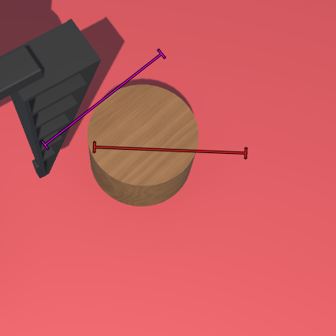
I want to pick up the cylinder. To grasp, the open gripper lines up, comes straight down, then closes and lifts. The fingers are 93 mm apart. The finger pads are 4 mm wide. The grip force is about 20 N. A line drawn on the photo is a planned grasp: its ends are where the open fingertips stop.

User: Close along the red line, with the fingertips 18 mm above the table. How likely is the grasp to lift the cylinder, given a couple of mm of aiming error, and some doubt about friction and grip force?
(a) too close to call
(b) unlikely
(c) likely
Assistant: b
